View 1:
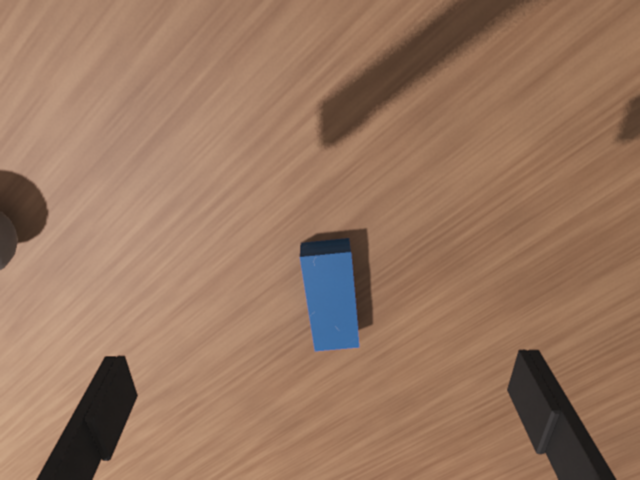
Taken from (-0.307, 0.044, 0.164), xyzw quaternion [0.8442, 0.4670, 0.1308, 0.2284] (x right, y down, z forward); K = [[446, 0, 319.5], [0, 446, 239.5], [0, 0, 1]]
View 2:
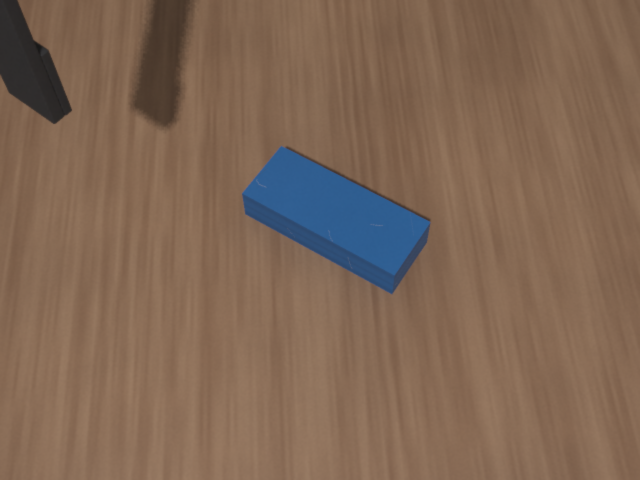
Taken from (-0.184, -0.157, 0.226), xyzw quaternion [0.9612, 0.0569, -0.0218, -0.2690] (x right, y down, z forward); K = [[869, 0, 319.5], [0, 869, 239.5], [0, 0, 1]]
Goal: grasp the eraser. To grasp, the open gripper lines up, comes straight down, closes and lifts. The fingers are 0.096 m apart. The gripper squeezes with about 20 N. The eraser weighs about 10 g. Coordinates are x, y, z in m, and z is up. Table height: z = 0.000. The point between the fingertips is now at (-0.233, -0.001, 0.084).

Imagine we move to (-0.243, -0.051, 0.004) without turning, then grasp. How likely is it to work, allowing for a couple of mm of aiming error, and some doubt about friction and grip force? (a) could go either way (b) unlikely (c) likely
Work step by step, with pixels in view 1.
Open fingertips: (93, 262) and (319, 258)
Their height above the table: 0.004 m
Way in: a finger hits the eraser at (320, 280).
Answer: b
